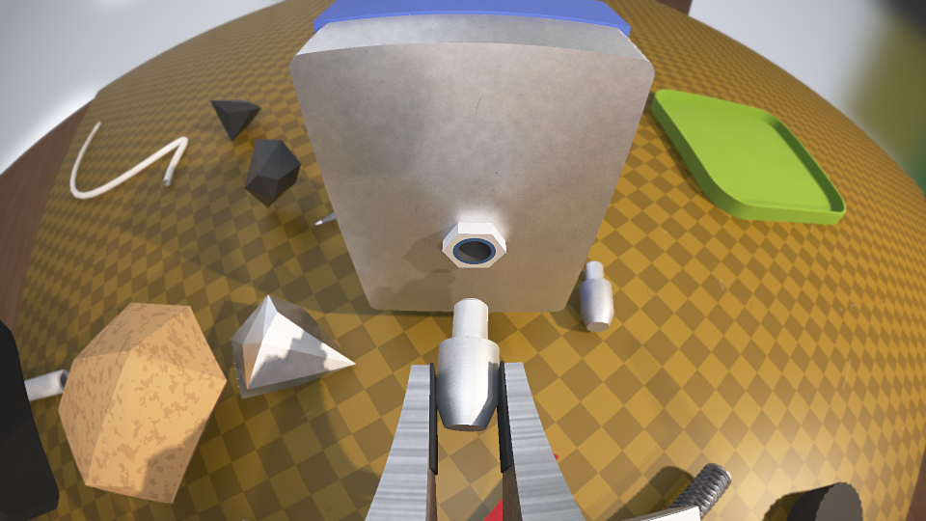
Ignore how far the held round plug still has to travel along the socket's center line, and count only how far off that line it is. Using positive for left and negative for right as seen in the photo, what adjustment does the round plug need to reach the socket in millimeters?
-0.9 mm
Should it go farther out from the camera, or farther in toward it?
Farther in toward the camera, 4.7 mm.
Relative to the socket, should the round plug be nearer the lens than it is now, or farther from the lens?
Nearer
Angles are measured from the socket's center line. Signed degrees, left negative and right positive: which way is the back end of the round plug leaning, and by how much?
-2°
